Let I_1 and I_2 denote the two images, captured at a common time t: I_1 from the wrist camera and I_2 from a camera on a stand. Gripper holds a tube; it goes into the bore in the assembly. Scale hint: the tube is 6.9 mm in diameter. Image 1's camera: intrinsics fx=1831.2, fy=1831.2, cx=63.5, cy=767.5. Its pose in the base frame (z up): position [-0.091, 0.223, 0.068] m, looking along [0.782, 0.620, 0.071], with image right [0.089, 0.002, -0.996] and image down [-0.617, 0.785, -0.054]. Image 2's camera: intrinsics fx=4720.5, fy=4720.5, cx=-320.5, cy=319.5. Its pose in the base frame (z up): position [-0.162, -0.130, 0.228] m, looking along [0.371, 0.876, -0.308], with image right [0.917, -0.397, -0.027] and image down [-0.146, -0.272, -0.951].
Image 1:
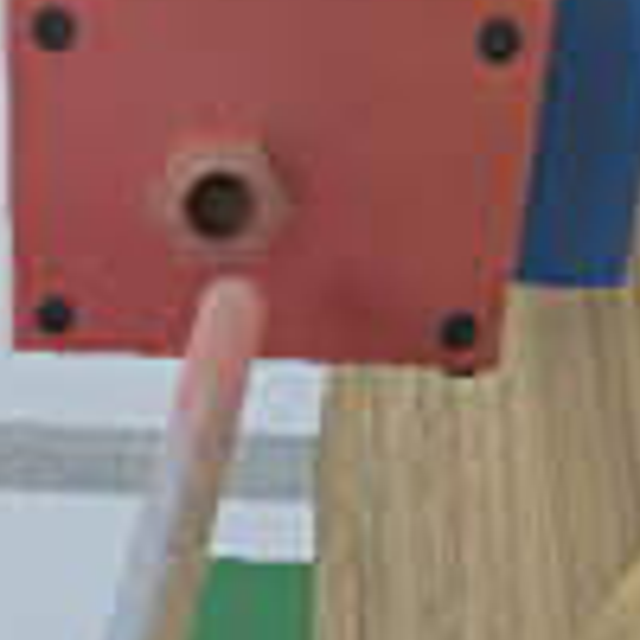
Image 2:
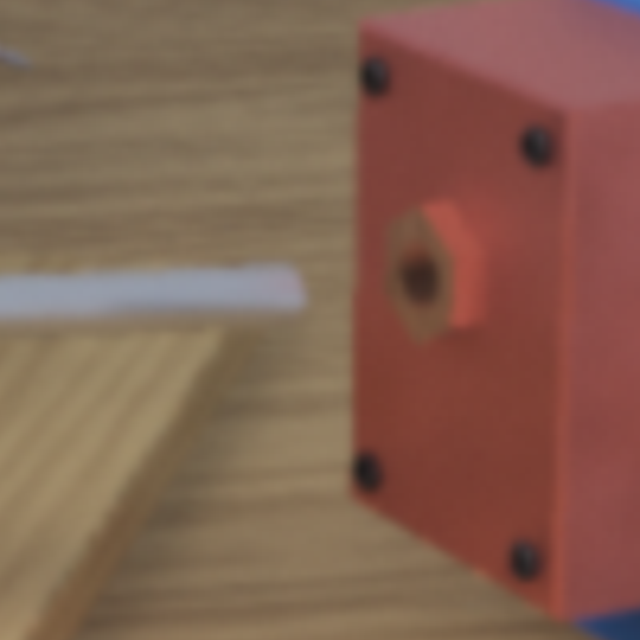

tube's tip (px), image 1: [233, 306]
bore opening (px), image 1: [219, 206]
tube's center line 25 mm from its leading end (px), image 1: [203, 422]
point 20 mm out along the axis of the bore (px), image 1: [215, 279]
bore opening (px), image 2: [419, 275]
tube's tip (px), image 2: [288, 296]
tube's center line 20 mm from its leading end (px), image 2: [127, 303]
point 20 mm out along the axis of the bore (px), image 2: [263, 301]
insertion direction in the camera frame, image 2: [0.92, -0.15, 0.37]
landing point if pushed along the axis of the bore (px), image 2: [390, 279]
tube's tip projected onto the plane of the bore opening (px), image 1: [235, 257]
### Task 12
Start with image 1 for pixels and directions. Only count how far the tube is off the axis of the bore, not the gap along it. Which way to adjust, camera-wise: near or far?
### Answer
Near.
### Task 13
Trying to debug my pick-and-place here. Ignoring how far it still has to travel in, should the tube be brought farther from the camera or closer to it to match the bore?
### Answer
Closer
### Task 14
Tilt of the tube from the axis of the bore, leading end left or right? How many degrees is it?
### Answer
right, 6°
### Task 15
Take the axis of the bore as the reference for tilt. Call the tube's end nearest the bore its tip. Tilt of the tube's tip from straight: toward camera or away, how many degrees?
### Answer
Toward, 2°
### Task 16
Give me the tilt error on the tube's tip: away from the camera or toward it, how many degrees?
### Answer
Toward the camera, 2°
